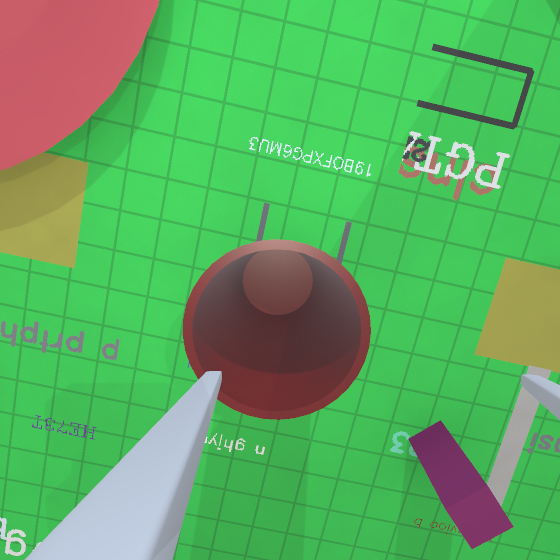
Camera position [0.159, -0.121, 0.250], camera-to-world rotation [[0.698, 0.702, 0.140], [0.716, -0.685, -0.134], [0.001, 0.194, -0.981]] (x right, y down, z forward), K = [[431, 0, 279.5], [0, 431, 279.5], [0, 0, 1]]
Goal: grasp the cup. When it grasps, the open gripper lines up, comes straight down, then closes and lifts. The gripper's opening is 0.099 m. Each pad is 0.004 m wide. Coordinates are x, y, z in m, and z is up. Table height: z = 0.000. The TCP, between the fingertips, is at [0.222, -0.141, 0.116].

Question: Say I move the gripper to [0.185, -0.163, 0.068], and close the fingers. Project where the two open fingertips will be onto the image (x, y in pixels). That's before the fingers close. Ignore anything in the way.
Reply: [139, 305] and [367, 308]

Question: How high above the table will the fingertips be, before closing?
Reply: 0.068 m

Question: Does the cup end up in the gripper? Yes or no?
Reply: Yes

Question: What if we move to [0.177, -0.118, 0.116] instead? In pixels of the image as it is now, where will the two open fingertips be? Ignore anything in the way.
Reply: [167, 228] and [488, 233]
